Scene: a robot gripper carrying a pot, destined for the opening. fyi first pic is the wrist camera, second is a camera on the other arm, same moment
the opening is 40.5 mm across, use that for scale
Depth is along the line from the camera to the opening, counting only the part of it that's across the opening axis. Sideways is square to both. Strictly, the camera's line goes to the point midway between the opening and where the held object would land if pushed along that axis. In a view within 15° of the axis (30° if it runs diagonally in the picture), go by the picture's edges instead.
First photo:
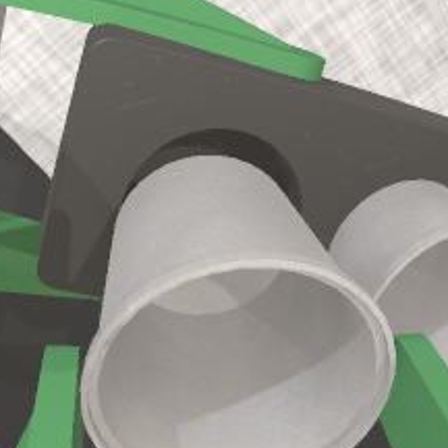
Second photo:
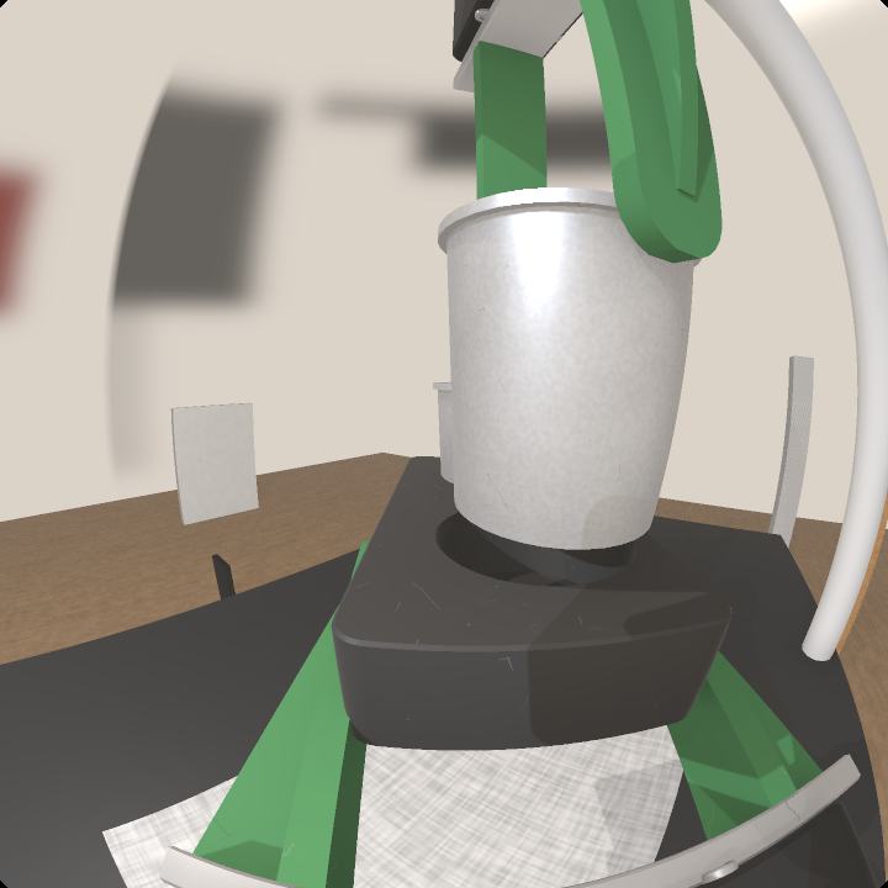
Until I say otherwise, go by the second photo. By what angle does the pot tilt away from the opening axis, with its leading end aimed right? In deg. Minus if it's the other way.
-1
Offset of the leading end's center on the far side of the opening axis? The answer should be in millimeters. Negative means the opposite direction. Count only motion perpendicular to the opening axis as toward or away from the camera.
-2
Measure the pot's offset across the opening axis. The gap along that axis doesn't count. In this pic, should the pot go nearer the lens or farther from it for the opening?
Farther
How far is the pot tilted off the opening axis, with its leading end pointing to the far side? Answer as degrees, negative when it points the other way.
3
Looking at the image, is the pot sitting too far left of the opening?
No
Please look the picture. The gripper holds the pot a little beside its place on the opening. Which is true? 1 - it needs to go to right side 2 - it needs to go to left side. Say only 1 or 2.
2
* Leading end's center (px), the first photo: (205, 240)
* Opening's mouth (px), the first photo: (213, 217)
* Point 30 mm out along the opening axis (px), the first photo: (244, 292)
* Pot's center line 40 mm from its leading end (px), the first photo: (234, 363)
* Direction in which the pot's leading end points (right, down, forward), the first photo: [-0.03, -0.41, 0.91]
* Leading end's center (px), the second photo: (554, 502)
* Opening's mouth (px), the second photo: (536, 535)
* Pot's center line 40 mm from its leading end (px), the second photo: (570, 284)
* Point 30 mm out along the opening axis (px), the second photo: (547, 383)
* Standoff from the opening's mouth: 8 mm
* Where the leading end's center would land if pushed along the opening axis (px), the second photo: (549, 540)
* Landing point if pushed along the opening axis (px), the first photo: (198, 223)
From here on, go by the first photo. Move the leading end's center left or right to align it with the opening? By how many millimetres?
Right, 3 mm
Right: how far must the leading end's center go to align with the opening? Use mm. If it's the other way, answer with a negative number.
3
